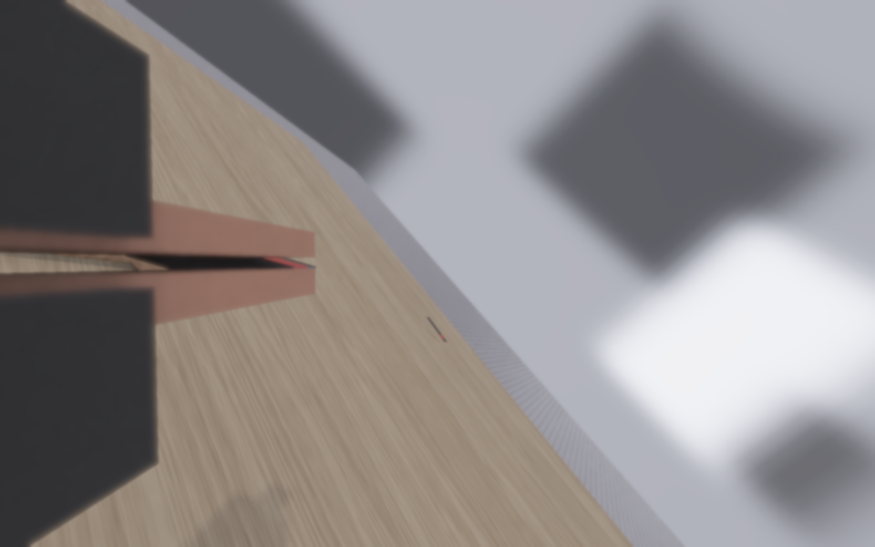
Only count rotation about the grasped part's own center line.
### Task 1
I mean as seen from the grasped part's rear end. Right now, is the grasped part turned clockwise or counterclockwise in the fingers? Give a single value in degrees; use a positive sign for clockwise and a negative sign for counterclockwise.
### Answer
15
